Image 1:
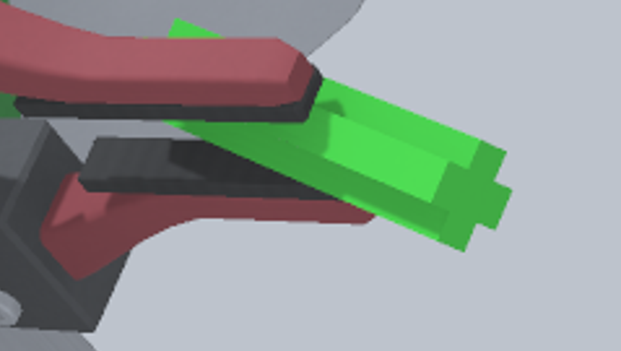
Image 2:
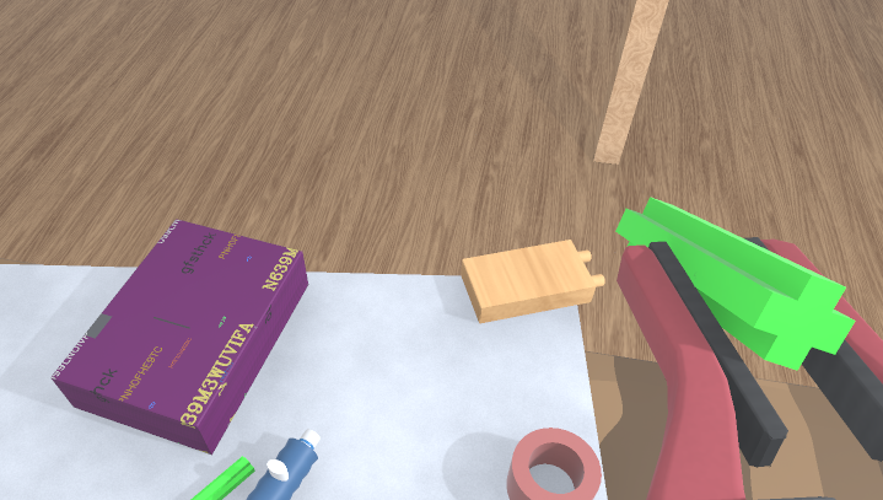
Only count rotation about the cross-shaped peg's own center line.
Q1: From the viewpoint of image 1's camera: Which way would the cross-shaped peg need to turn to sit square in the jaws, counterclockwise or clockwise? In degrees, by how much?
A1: Clockwise, 21°
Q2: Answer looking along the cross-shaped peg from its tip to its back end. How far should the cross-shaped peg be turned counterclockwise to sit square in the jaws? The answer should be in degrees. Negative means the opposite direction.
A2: -21
